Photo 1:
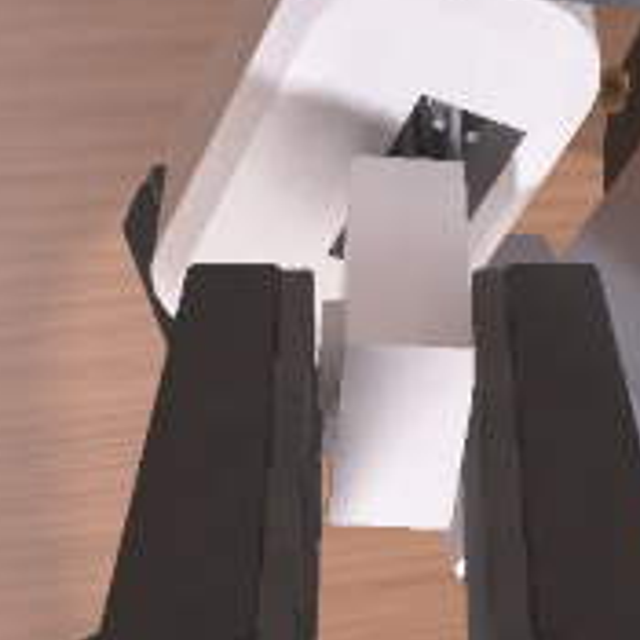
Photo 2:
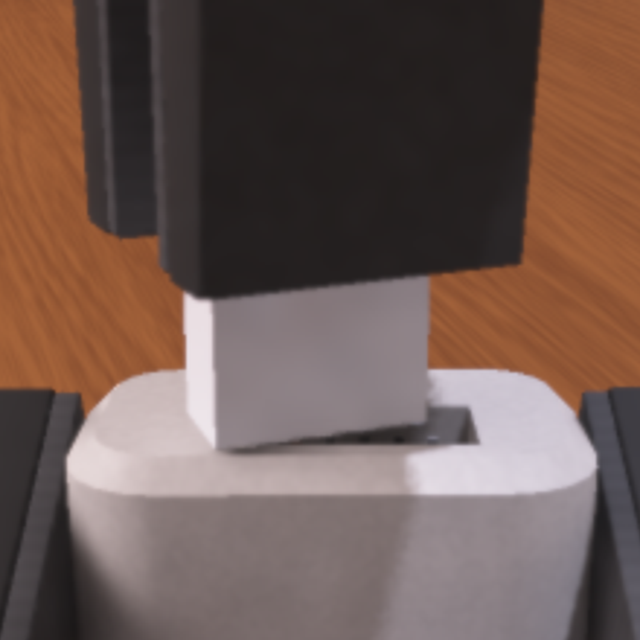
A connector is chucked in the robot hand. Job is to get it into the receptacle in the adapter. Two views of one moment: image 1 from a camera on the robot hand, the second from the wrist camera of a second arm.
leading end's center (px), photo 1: (398, 240)
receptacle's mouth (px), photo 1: (424, 195)
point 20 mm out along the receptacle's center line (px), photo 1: (429, 414)
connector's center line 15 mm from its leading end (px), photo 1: (399, 399)
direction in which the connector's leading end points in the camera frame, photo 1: [-0.02, -0.66, 0.75]
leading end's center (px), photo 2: (306, 420)
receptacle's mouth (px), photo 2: (365, 425)
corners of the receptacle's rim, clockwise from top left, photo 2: (257, 406), (469, 406), (480, 444), (251, 445)
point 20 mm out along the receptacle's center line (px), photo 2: (367, 148)
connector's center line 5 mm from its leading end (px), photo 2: (306, 354)
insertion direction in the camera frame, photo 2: [-0.01, 0.96, 0.28]
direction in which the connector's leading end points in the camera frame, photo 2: [-0.01, 0.96, 0.28]
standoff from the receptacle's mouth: 0 mm
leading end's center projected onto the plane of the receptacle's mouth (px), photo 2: (306, 425)
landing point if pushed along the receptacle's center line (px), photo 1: (398, 236)

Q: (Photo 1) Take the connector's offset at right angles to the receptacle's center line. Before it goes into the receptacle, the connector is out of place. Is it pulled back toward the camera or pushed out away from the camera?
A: Pushed out

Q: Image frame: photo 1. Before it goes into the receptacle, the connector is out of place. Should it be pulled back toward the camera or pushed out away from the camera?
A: Pulled back

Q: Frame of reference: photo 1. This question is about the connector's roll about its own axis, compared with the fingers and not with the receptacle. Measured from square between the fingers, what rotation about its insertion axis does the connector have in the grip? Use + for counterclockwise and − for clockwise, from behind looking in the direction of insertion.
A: -5°

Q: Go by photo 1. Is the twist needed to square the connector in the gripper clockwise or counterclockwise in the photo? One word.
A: counterclockwise

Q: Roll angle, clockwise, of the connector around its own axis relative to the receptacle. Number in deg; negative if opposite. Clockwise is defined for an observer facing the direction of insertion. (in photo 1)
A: -20

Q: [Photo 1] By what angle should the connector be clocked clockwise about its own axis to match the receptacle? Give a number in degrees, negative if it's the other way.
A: 20

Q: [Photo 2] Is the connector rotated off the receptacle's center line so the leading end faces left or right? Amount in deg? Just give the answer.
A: 0 degrees

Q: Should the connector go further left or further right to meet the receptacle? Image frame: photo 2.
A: right

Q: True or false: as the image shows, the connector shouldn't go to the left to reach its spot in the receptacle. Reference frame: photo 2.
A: True
